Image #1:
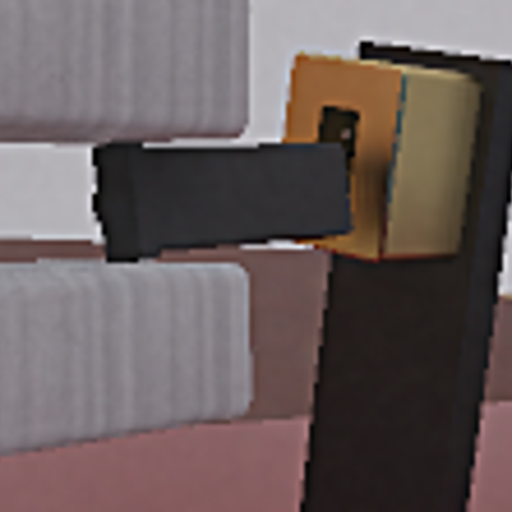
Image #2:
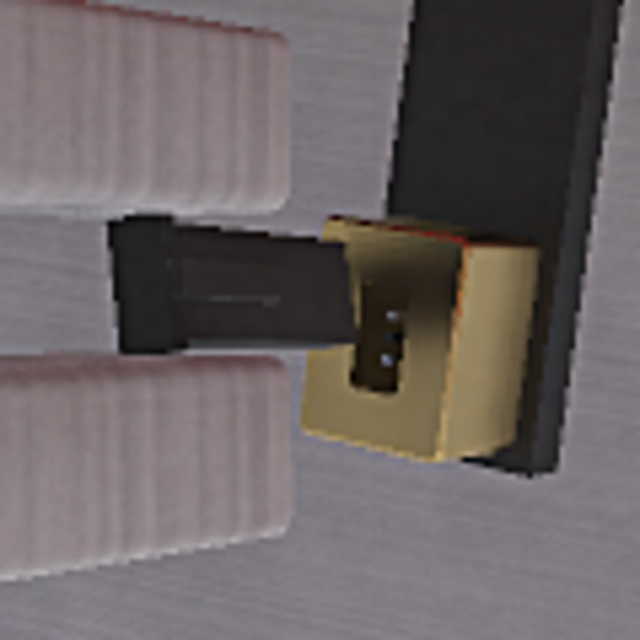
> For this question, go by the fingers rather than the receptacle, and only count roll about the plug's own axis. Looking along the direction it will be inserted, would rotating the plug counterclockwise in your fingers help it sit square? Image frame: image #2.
No
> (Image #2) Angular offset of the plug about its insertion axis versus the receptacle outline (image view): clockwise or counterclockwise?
counterclockwise
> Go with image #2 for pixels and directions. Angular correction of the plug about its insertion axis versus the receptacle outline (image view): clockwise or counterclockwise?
clockwise
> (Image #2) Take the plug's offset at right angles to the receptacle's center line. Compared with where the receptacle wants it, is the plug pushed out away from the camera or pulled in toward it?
Pushed out
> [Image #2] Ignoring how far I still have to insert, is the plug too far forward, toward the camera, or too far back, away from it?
It's too far back.
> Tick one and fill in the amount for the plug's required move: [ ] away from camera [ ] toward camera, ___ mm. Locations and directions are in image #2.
Toward camera, 2.5 mm
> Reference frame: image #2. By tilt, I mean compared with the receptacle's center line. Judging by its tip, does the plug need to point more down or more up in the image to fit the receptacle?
up
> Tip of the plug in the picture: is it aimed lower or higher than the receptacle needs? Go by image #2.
lower
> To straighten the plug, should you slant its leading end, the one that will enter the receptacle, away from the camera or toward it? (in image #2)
toward
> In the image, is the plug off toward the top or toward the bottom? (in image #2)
Top
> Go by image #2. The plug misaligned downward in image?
No
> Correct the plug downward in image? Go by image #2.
Yes
